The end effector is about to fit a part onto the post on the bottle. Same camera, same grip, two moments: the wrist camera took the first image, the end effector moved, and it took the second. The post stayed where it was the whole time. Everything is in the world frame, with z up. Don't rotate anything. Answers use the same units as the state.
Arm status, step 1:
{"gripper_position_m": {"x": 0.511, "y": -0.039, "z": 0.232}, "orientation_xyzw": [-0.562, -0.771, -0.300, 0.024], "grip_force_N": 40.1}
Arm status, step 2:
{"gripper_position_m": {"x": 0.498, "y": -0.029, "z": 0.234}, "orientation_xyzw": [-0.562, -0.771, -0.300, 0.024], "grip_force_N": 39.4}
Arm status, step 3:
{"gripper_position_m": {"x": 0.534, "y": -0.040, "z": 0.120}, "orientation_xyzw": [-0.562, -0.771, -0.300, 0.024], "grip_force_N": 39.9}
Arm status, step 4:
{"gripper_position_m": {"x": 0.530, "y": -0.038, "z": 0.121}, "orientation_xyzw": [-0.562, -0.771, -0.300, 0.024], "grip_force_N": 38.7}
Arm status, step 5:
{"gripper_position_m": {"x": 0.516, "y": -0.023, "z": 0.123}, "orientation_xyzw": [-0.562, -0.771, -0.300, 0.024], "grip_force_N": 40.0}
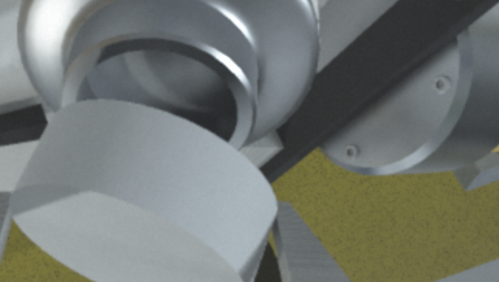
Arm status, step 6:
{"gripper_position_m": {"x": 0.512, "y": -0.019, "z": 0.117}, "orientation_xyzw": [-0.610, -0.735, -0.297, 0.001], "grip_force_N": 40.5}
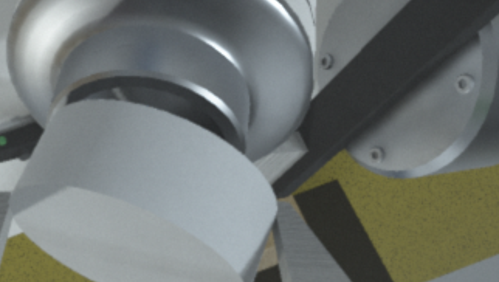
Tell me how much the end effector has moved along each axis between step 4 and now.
{"x": -0.018, "y": 0.019, "z": -0.004}
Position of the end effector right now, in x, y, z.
{"x": 0.512, "y": -0.019, "z": 0.117}
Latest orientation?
[-0.610, -0.735, -0.297, 0.001]
